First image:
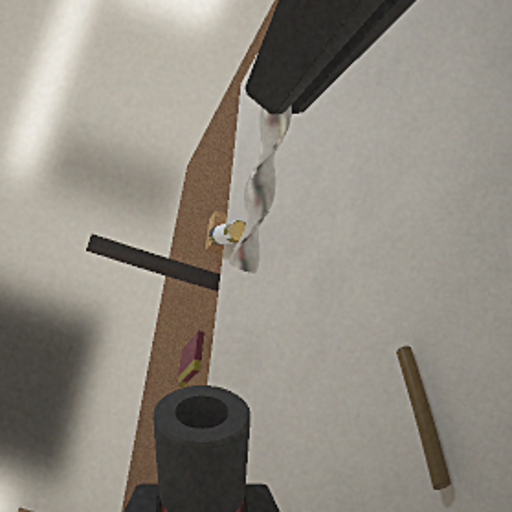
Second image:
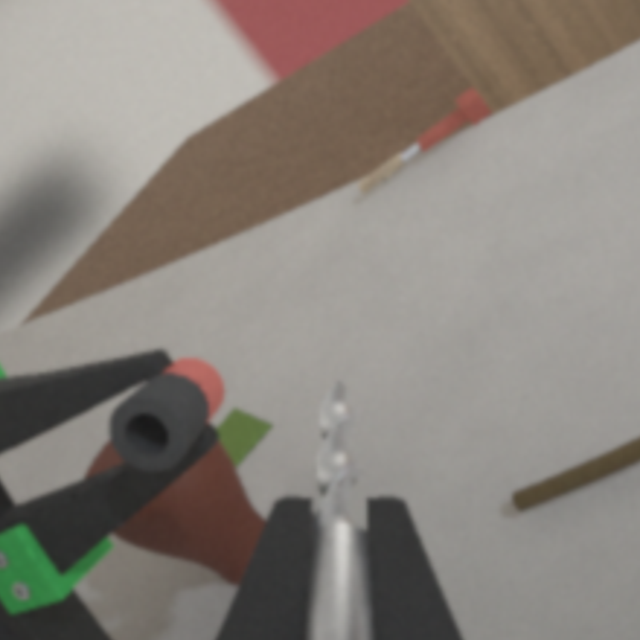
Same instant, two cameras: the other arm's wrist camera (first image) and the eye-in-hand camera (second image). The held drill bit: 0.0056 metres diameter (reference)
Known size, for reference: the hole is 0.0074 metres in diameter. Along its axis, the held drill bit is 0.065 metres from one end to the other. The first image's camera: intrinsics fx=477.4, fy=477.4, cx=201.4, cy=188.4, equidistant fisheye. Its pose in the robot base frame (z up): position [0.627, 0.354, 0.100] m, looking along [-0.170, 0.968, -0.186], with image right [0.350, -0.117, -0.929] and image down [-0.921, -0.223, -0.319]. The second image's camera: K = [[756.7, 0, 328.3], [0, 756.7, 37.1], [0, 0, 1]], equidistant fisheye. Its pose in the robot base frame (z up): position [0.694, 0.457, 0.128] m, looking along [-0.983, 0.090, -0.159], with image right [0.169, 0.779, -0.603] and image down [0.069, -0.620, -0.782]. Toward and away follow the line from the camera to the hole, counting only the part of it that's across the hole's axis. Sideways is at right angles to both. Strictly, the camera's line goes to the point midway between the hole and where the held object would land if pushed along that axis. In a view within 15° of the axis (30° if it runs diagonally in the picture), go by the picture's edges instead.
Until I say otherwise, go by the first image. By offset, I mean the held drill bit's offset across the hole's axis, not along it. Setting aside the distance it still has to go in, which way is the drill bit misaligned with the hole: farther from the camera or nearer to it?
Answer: Farther
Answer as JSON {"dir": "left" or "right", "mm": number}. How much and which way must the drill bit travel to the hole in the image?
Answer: {"dir": "left", "mm": 6.0}
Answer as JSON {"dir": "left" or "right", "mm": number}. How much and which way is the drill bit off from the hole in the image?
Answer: {"dir": "right", "mm": 6.0}
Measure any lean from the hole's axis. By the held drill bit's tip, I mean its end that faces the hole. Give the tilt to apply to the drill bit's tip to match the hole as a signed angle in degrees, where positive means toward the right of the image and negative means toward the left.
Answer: +9.9°
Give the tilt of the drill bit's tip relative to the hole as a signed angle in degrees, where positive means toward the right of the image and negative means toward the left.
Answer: -9.9°
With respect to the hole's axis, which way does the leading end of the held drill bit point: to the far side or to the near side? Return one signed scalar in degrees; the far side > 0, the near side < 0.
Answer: 2.9
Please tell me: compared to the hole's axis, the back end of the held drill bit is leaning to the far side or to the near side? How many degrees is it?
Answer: 2.9° to the near side
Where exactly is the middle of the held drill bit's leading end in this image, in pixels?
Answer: [242, 267]
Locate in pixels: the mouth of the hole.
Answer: [201, 411]
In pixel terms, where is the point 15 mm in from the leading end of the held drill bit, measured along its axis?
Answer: [259, 193]
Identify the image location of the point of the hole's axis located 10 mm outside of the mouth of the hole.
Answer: [201, 352]
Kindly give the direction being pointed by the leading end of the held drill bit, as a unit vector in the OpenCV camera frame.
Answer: [-0.17, 0.95, 0.28]
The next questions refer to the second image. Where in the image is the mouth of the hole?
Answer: [147, 434]
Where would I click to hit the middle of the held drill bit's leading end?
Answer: [340, 398]
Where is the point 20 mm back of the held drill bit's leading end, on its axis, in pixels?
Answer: [340, 467]
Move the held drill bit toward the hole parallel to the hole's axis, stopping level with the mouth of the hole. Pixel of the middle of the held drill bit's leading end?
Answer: [342, 384]
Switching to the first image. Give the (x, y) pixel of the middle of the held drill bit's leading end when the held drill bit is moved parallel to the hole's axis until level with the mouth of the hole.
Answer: [241, 308]
